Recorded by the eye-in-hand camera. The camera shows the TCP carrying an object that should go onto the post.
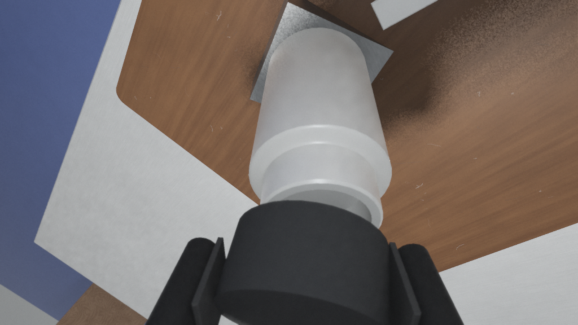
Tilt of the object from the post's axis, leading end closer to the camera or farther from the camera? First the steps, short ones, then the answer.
Leading end at (310, 243)
20 mm back along its center line: (301, 301)
If it were straight, that would be at (310, 300)
The difference has a component of 1.9 px farther from the camera
At about 1.31 px/mm, that's 1.9 / 1.31 = 1.5 mm
Its back end leans asin(1.5 / 20) = 4° that way, so its leading end points closer to the camera
=> Closer
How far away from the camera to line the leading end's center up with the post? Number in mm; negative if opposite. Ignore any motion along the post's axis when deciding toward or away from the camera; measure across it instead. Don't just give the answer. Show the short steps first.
Leading end at (310, 243), post at (319, 222)
Gap along the axis ≈ 11.5 mm
Pushed straight on, it lands at (310, 216)
Its miss has a component of 6.3 px closer to the camera
Scale that way ≈ 1.53 px/mm
Offset = 6.3 / 1.53 = 4.1 mm
=> 4.1
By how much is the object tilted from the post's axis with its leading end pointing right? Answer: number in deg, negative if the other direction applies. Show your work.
Leading end at (310, 243)
20 mm back along its center line: (301, 301)
If it were straight, that would be at (310, 300)
The difference has a component of 9.0 px left
At about 3.23 px/mm, that's 9.0 / 3.23 = 2.8 mm
Its back end leans asin(2.8 / 20) = 8° that way, so its leading end points right
=> 8
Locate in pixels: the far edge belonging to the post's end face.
(319, 252)
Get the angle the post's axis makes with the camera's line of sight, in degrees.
55°
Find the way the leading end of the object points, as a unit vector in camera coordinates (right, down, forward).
[0.18, -0.75, 0.63]
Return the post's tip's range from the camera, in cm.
12.6 cm
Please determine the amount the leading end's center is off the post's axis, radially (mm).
5.4 mm
